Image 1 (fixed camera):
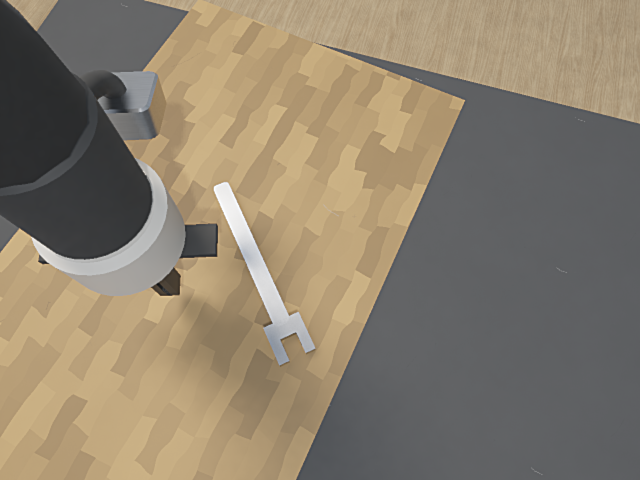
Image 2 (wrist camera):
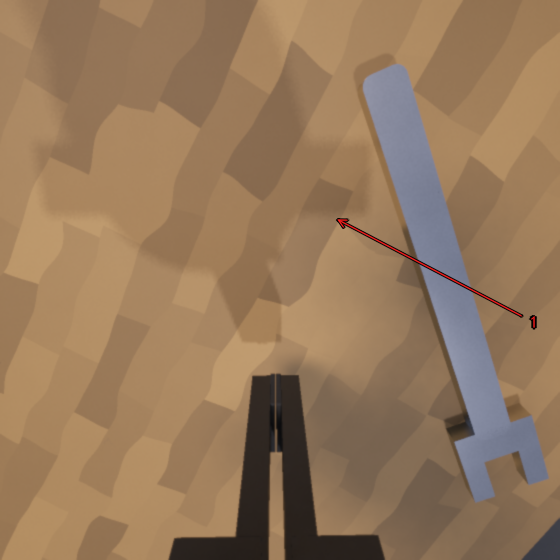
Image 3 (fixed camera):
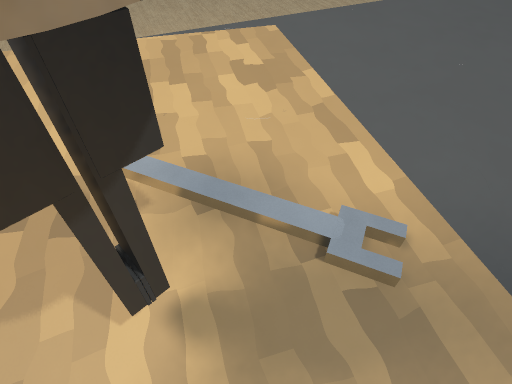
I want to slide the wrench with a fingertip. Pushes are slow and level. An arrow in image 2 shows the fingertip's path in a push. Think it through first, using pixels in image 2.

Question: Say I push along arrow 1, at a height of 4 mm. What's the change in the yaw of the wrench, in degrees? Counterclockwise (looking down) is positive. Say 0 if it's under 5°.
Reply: Center of mass: [457, 327]
Path: [521, 315] to [338, 220]
Looking along the push, its line passes 15 mm right of the center of mass.
Pushing on the right turns it counterclockwise.
Answer: 21
